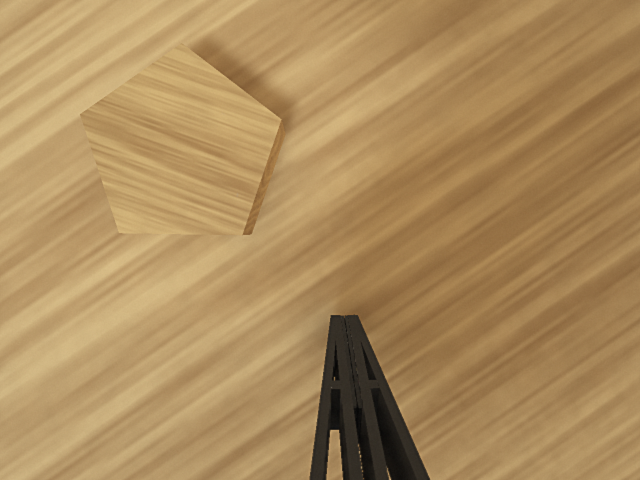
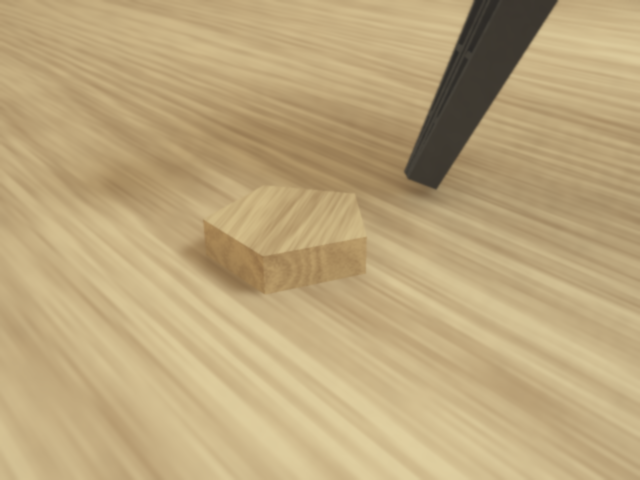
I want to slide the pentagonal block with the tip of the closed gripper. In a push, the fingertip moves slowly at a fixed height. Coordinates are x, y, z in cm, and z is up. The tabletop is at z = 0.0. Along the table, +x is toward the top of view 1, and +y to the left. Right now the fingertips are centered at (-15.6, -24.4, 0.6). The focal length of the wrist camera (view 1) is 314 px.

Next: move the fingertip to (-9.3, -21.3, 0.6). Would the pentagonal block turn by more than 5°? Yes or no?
Yes

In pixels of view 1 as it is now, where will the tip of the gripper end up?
(251, 144)

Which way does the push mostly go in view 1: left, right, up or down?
up

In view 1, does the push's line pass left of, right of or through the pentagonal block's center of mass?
Right of it
